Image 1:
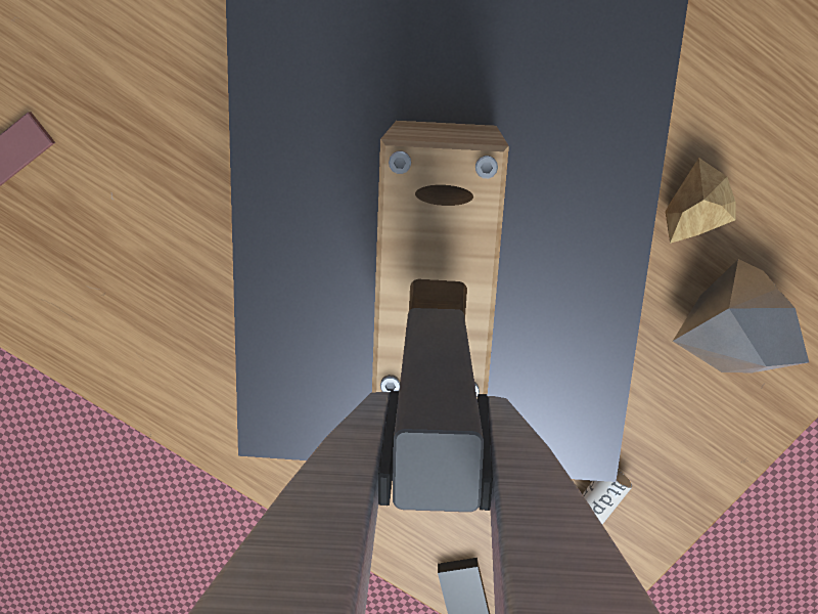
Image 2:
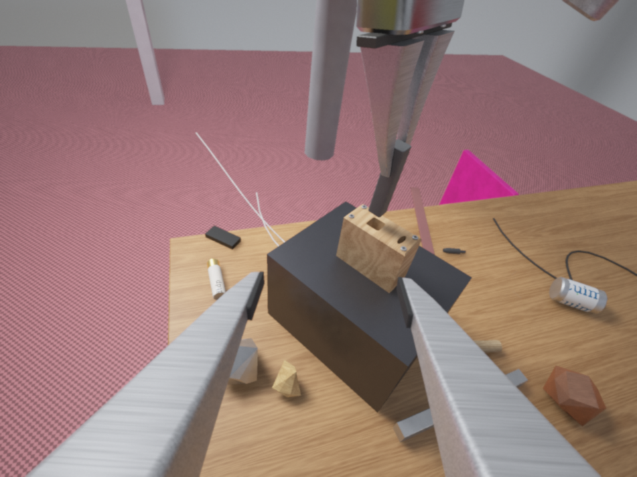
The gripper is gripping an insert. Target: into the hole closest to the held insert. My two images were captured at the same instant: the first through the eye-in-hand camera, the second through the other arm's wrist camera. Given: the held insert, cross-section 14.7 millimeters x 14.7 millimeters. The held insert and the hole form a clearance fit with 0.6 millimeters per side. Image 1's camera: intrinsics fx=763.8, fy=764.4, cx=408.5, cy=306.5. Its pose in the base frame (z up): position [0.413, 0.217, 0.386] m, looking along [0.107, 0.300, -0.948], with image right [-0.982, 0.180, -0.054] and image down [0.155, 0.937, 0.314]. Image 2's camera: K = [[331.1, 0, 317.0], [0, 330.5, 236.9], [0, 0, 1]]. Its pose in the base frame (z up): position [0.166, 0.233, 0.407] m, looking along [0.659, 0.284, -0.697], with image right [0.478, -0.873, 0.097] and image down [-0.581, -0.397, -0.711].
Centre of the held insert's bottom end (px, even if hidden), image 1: (435, 335)
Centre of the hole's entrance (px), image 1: (437, 307)
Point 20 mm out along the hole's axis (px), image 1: (435, 332)
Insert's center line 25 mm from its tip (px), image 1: (435, 367)
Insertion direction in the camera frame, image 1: [0.05, -0.31, 0.95]
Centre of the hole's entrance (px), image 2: (375, 223)
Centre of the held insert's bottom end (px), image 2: (377, 211)
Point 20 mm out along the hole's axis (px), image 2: (380, 209)
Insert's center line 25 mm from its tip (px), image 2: (384, 192)
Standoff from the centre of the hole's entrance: 15 mm
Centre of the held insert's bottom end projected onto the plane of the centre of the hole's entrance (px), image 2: (373, 222)
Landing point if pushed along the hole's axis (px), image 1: (436, 316)

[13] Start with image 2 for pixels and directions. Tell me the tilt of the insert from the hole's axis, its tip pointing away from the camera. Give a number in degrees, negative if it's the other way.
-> 3

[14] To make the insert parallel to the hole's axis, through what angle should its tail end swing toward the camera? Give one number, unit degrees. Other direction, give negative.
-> -3

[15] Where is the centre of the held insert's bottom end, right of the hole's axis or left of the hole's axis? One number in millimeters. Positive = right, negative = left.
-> -2

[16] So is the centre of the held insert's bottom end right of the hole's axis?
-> No

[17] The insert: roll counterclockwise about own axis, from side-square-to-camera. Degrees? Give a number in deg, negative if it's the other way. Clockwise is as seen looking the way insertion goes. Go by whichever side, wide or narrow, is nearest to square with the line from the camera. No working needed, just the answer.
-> -21

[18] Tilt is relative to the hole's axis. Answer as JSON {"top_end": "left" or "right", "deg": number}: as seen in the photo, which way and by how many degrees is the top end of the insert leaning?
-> {"top_end": "right", "deg": 3}

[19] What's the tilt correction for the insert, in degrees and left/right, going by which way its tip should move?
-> 3° right

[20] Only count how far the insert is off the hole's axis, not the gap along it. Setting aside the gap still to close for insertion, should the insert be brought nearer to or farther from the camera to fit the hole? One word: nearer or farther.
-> nearer

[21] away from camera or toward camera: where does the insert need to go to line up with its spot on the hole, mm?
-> toward camera, 1 mm

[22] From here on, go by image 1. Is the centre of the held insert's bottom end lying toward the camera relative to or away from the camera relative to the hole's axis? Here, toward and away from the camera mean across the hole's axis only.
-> Away

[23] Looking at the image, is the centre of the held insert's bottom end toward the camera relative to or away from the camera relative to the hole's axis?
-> Away

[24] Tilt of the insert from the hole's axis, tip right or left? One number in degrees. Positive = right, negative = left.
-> -1
